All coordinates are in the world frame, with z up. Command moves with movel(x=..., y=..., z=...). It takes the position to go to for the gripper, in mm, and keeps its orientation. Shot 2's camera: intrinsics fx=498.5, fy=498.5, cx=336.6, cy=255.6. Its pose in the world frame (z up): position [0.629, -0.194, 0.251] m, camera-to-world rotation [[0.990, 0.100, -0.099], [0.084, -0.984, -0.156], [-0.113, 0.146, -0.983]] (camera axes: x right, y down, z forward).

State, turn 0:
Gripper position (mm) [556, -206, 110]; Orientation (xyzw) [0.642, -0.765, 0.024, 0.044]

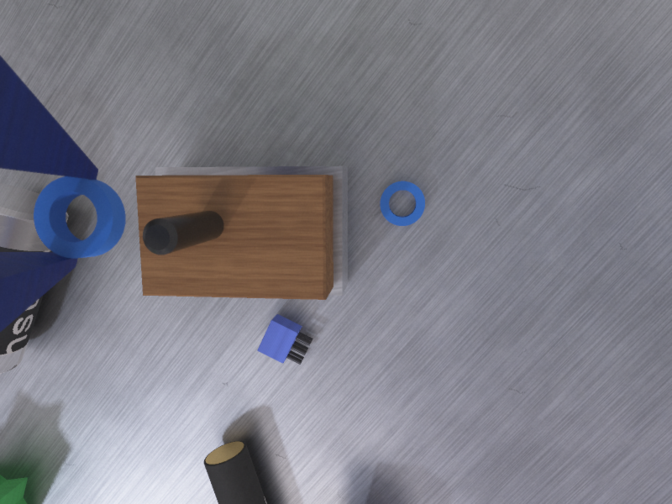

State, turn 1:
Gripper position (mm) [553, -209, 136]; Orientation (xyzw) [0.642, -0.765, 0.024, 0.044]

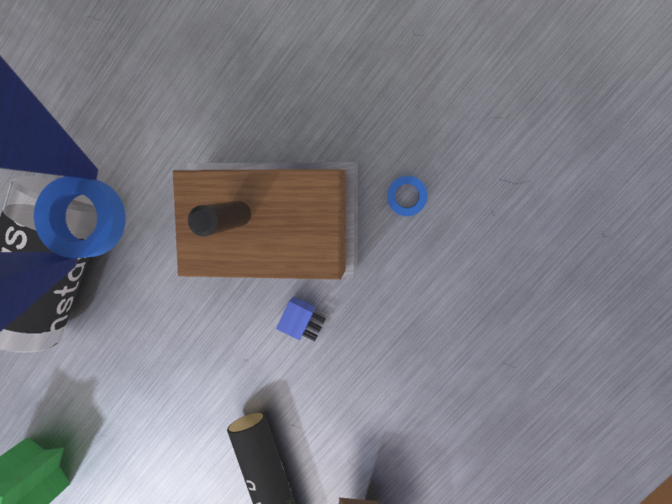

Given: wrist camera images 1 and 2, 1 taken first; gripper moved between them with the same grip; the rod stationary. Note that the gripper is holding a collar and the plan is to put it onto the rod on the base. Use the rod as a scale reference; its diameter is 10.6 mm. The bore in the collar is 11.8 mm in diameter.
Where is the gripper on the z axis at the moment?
136
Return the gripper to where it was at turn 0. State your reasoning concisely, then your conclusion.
Now at [553, -209, 136]
Move by [3, 3, -26]
x: 553 + 3 = 556
y: -209 + 3 = -206
z: 136 - 26 = 110
Answer: movel(x=556, y=-206, z=110)
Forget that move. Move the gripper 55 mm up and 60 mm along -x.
movel(x=493, y=-209, z=191)
